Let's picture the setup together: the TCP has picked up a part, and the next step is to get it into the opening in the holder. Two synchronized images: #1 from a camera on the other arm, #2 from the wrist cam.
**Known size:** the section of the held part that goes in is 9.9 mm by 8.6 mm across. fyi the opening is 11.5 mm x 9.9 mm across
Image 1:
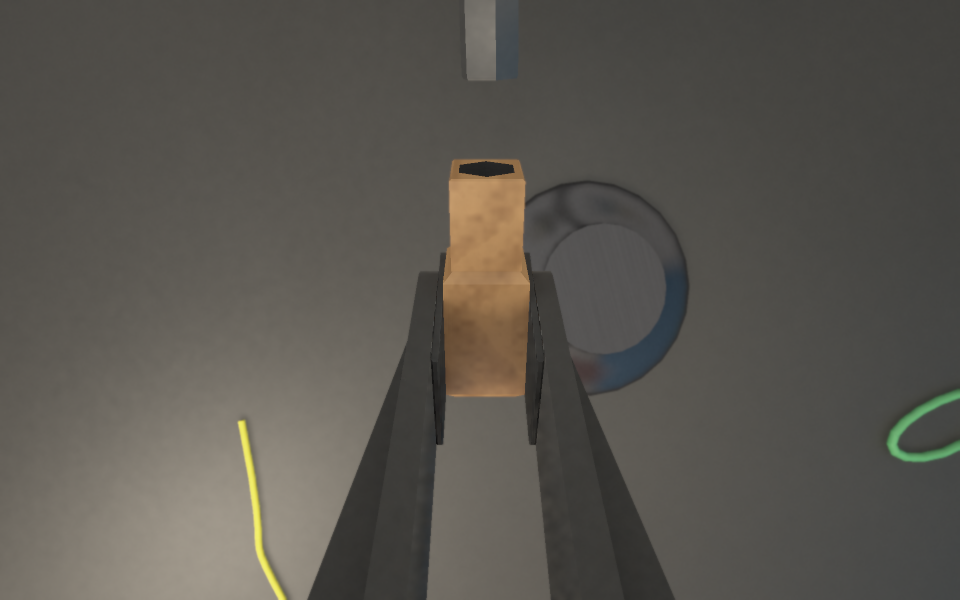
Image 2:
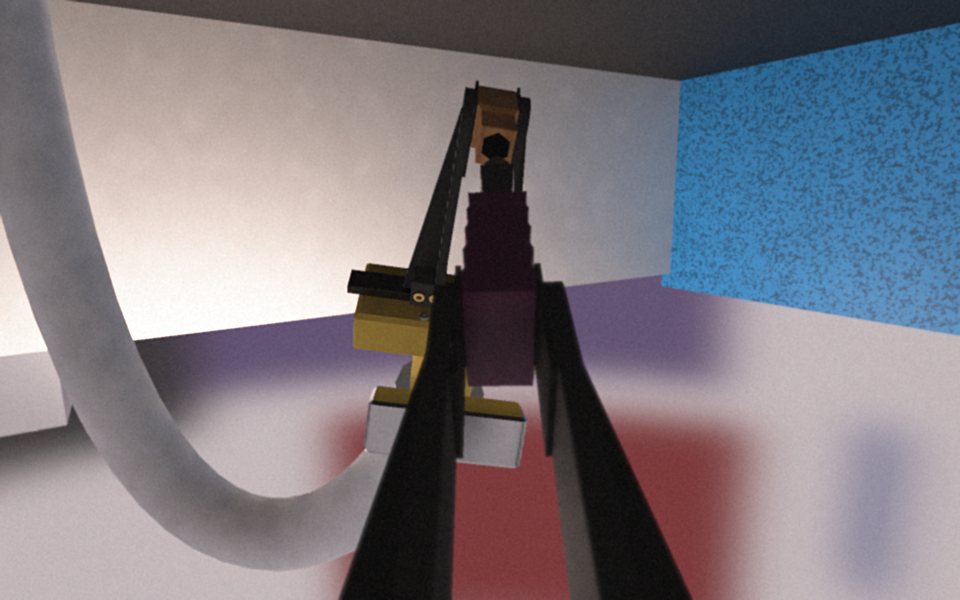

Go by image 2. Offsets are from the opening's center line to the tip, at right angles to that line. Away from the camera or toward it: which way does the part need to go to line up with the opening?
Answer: toward

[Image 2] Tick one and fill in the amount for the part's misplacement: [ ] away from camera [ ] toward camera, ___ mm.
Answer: Away from camera, 1.6 mm

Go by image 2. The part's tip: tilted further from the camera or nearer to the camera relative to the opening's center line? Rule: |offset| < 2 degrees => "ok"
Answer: Further

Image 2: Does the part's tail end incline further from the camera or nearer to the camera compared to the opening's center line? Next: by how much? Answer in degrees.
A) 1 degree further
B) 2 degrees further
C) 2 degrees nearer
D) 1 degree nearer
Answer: C

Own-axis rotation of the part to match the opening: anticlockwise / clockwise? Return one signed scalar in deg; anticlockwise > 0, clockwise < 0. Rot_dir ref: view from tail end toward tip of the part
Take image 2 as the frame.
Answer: -11

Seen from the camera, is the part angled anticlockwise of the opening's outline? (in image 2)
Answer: Yes

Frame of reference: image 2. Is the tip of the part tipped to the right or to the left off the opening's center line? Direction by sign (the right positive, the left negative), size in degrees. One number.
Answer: 1

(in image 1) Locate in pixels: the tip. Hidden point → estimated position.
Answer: x=489, y=78

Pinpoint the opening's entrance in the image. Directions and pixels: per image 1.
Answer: x=486, y=168

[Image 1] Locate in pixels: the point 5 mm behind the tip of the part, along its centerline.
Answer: x=488, y=45

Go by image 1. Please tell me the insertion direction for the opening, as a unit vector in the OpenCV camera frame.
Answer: [0.00, 0.89, 0.46]

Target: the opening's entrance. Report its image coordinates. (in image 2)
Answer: x=495, y=147

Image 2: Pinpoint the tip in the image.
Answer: x=497, y=168

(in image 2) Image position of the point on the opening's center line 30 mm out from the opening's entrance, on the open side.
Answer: x=498, y=182

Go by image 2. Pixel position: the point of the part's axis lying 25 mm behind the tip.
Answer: x=497, y=198

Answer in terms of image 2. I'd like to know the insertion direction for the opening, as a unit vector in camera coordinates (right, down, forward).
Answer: [0.00, -0.59, 0.80]

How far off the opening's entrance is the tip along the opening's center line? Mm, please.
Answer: 15.5 mm

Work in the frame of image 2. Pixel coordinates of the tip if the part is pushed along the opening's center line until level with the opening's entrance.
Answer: x=495, y=151

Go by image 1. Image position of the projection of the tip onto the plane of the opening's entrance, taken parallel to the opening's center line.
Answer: x=488, y=170

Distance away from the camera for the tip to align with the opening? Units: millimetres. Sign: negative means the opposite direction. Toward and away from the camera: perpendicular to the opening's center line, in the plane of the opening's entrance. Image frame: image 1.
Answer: 1.5

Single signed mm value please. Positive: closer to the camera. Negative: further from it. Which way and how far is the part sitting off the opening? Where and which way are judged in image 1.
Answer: 1.5
